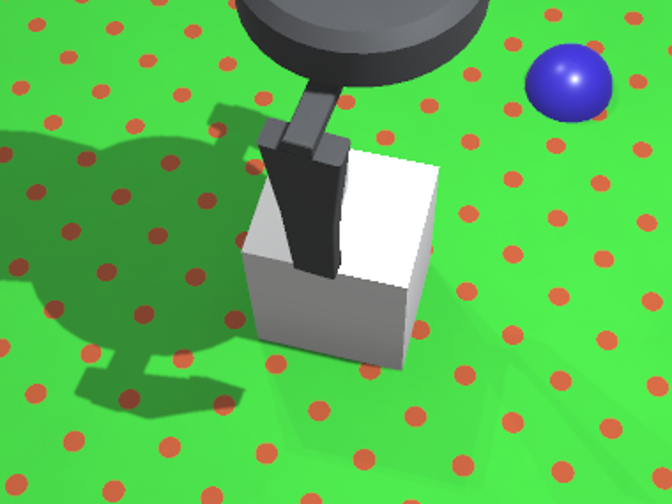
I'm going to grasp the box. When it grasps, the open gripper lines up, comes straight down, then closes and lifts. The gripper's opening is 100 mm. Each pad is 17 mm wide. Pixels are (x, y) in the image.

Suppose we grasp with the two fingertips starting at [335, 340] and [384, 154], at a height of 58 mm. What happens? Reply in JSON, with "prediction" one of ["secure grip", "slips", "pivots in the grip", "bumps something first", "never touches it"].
{"prediction": "secure grip"}
